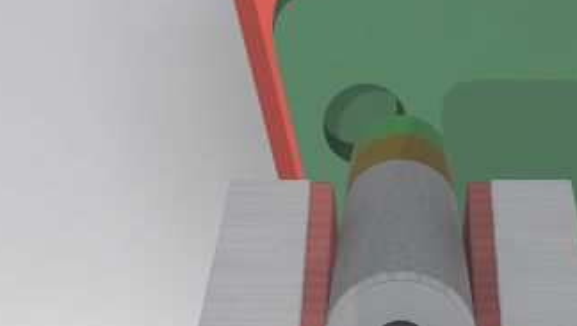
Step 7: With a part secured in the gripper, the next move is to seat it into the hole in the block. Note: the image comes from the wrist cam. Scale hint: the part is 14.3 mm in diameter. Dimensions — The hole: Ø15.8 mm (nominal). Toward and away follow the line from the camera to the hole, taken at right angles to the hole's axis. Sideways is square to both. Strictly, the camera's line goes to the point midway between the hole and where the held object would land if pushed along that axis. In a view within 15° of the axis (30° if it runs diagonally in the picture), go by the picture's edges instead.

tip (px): (400, 161)
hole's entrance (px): (365, 124)
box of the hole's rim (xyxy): [323, 83, 406, 164]
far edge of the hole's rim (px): (380, 161)
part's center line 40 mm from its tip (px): (400, 291)
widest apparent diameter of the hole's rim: 84 px
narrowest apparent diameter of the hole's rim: 81 px
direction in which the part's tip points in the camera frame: [0.00, -0.36, 0.93]
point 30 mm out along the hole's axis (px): (382, 173)
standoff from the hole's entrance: 39.4 mm
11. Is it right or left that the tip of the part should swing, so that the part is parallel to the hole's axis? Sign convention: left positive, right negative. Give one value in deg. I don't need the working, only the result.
7.8
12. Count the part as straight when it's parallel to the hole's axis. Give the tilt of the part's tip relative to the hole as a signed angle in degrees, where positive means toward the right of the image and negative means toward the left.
+7.8°
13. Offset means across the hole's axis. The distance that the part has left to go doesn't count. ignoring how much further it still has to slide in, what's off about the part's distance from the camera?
it's too close
